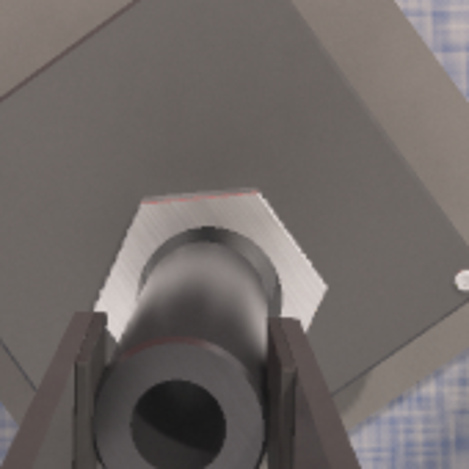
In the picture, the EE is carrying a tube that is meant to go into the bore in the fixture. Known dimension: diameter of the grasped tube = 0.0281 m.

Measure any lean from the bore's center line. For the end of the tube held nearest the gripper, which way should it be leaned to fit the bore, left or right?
right
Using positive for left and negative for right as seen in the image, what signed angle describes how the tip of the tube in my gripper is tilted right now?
-2°
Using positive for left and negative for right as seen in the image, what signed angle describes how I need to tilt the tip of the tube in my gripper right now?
2°
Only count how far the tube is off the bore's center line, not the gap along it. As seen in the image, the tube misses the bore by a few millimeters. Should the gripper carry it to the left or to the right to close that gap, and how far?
To the right, 1.0 mm
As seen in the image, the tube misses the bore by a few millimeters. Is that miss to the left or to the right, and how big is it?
To the left, 1.0 mm
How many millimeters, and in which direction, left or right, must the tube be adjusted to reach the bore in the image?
1.0 mm, right
